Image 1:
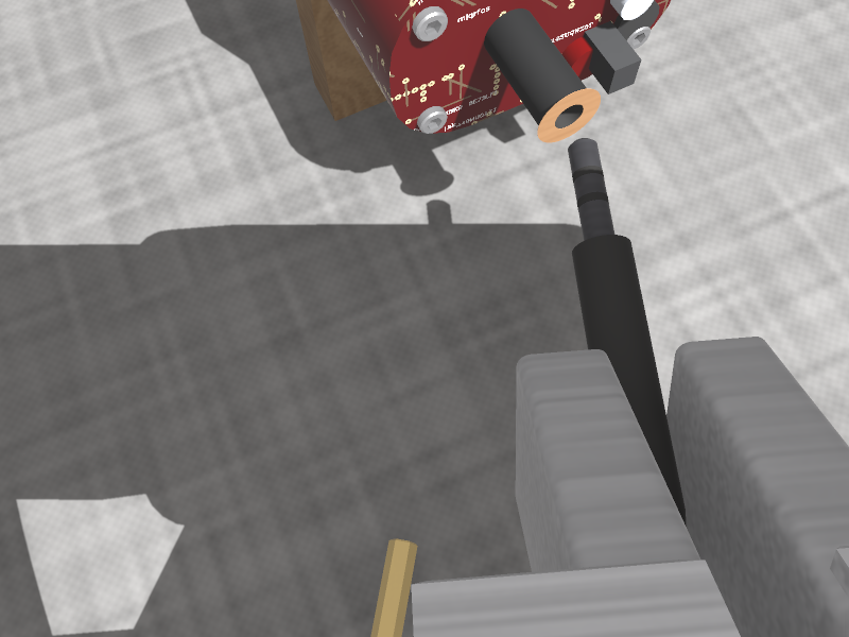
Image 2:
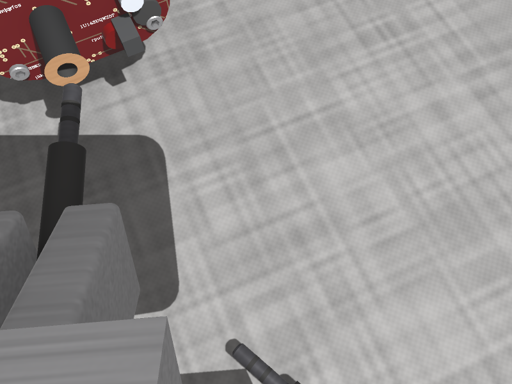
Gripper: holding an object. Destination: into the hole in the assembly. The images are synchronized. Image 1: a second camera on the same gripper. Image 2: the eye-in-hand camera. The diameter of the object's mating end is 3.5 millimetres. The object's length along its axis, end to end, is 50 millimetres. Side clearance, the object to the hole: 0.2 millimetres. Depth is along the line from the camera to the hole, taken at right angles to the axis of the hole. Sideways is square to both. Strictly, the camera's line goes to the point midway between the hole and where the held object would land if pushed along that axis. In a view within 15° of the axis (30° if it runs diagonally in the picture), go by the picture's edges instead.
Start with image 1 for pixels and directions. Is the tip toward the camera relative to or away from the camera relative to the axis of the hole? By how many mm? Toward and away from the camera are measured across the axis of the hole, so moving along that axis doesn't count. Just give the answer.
Away, 0.5 mm
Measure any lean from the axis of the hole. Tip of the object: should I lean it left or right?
Left.
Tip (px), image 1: (581, 143)
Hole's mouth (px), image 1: (568, 116)
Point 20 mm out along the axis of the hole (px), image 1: (662, 246)
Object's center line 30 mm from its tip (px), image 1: (626, 385)
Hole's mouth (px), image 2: (67, 70)
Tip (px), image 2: (72, 86)
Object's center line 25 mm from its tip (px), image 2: (62, 205)
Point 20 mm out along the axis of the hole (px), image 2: (98, 148)
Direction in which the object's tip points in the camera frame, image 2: [-0.08, -0.92, 0.38]
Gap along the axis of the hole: 3.7 mm
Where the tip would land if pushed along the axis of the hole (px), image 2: (67, 73)
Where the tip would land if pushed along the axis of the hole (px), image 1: (565, 121)
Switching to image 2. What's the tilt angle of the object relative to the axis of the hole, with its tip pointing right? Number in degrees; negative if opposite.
+21
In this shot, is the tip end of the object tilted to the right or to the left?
It's tilted to the right.
